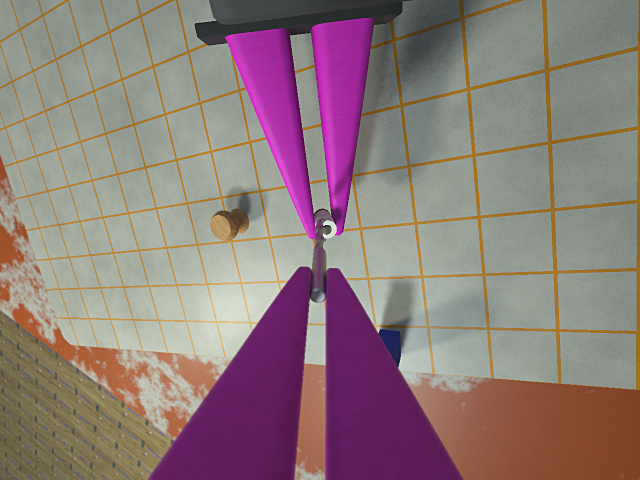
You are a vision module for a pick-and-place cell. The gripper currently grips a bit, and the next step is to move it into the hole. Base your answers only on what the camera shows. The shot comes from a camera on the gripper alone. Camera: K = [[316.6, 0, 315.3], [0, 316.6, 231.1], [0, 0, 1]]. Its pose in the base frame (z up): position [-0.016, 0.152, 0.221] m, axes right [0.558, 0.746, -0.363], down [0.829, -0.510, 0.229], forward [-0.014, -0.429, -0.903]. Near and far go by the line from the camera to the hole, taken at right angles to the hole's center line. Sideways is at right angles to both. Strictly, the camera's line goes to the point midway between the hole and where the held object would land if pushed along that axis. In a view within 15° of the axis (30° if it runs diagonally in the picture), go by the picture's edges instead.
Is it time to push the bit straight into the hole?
No. Swing the bit's back end 8 degrees to the right and 3 degrees away from the viewer, pivoting on its leading end. Move the bit 1 mm to the right and 8 mm away from the viewer. Then push it straight in.
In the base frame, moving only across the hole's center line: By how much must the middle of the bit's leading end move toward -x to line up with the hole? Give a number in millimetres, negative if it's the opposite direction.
-8
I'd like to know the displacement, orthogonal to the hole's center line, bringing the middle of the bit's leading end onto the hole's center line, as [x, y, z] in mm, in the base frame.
[7.6, -1.5, -2.8]
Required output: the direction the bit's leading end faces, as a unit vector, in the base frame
[-0.30, -0.19, -0.94]
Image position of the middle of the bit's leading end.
(321, 221)
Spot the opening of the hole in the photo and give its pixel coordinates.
(327, 229)
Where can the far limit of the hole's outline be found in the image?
(328, 234)
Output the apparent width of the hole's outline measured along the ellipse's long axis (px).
10 px
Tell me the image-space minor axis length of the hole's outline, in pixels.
9 px
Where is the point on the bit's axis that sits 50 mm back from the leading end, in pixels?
(319, 261)
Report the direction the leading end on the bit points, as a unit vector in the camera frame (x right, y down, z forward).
[0.03, -0.36, 0.93]
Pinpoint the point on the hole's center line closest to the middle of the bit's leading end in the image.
(328, 232)
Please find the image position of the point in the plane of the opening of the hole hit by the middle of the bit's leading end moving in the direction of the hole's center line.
(320, 218)
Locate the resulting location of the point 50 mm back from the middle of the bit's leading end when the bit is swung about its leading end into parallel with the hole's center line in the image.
(336, 262)
